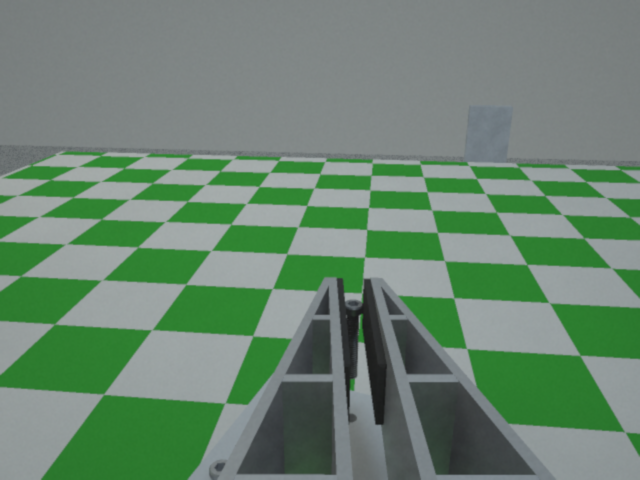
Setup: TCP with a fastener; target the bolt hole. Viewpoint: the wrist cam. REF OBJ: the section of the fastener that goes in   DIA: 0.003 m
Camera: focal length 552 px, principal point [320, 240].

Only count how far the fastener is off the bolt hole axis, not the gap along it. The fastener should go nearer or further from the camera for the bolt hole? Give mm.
Nearer, 4 mm.
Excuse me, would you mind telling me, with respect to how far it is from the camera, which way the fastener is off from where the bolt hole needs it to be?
Too far from the camera
